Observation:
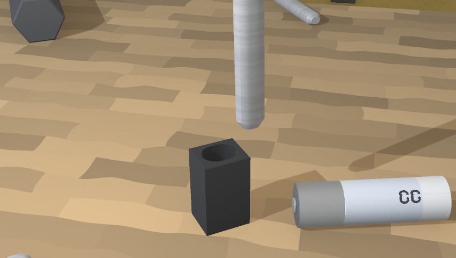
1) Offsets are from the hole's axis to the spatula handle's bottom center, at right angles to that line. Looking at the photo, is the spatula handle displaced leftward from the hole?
No
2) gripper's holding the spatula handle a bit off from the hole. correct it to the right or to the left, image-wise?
to the left
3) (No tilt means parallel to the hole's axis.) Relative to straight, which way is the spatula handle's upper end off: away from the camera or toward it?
Its upper end is off away from the camera.
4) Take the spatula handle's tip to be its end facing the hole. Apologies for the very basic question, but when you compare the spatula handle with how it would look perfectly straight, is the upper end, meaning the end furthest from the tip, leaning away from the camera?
Yes
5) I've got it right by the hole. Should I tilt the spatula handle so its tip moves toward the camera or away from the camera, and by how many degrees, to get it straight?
Tip away from the camera, 2°
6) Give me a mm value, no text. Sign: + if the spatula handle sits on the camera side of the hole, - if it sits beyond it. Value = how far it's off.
-7.0
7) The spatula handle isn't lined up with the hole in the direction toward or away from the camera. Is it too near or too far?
Too far
